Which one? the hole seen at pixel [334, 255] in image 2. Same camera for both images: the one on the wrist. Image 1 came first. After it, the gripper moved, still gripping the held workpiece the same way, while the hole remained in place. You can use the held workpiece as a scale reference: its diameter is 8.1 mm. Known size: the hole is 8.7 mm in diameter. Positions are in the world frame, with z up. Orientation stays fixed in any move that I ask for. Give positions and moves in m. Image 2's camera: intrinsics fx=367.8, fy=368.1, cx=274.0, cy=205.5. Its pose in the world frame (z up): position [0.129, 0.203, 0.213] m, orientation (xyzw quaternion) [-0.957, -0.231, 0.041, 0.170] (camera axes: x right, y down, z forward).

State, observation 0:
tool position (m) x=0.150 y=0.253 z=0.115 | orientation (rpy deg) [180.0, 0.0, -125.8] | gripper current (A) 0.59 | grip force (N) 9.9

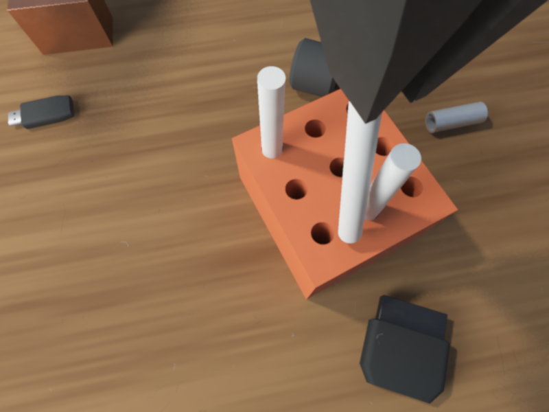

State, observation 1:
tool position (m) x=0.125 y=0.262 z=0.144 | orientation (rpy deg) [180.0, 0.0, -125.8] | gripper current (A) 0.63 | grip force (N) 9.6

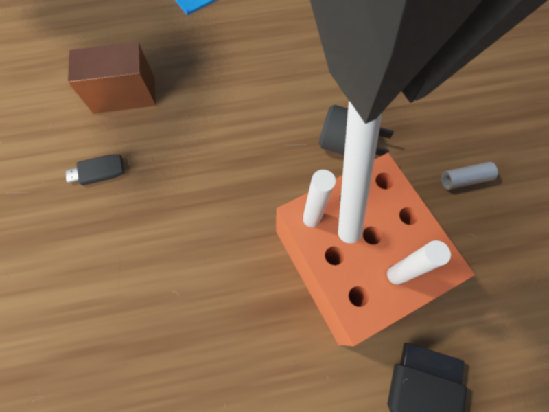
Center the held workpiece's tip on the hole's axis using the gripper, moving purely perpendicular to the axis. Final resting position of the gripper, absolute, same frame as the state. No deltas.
x=0.125 y=0.262 z=0.144
